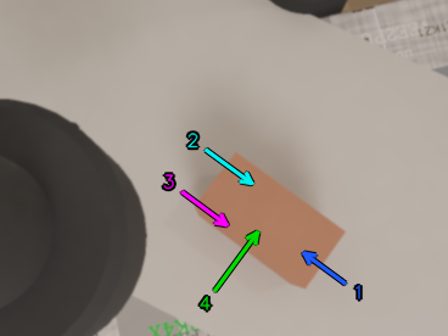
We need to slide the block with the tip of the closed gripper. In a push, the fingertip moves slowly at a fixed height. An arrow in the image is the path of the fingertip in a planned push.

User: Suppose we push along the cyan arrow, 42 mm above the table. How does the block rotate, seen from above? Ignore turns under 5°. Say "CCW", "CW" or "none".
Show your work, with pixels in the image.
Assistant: The push goes from (206, 150) to (251, 183).
In the image, it goes mostly right.
The center of mass is at (265, 223).
The push's line passes above the center of mass.
Pushing right, above the center of mass, turns it clockwise.
Answer: CW
